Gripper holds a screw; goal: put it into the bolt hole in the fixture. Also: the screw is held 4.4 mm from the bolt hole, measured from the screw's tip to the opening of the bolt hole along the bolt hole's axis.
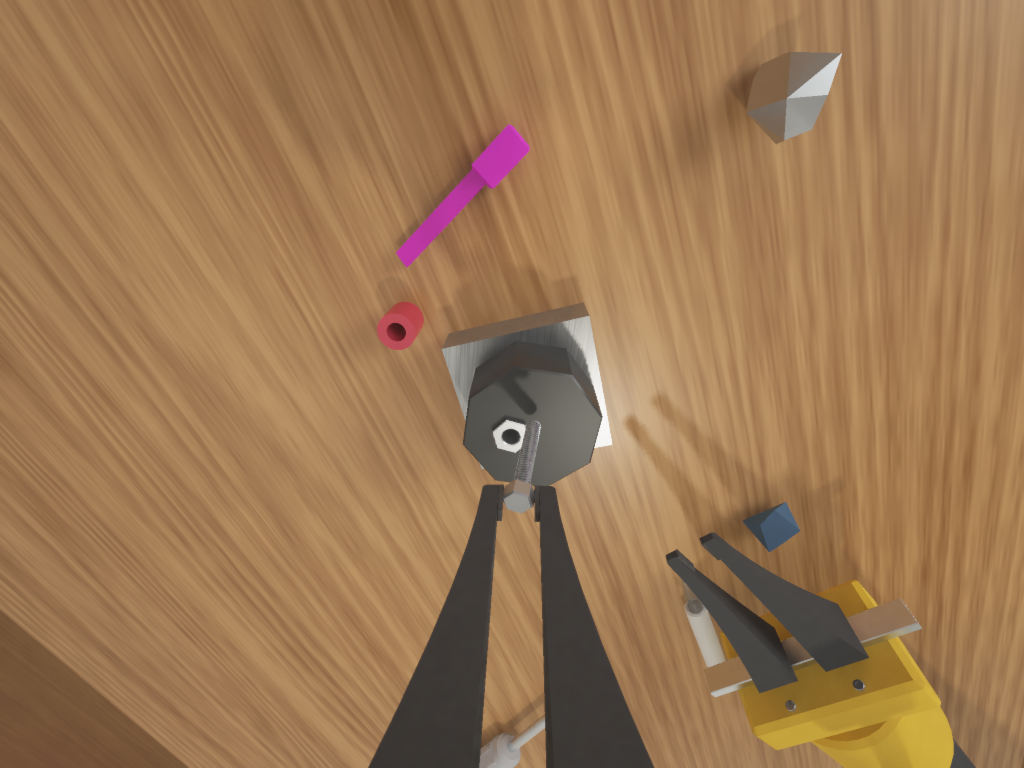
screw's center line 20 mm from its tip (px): [526, 458]
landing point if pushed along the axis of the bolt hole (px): [533, 420]
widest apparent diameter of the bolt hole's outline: 18 px
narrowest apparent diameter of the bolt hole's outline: 15 px
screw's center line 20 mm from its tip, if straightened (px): [534, 453]
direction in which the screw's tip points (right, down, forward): [0.16, -0.56, 0.81]
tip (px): [533, 425]
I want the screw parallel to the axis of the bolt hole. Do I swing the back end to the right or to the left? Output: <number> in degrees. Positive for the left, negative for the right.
-8.0
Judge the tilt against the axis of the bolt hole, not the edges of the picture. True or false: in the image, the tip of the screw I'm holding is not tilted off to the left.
True
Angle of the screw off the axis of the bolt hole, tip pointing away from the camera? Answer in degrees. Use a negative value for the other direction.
-8.0
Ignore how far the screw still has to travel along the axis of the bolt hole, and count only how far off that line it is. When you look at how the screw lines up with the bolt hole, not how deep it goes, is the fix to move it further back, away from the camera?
Yes
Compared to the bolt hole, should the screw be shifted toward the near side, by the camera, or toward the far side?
Toward the far side, 8 mm.
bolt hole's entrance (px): [510, 437]
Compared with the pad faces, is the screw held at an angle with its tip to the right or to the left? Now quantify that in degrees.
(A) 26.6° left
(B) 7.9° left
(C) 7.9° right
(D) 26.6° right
C
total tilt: 11.3°
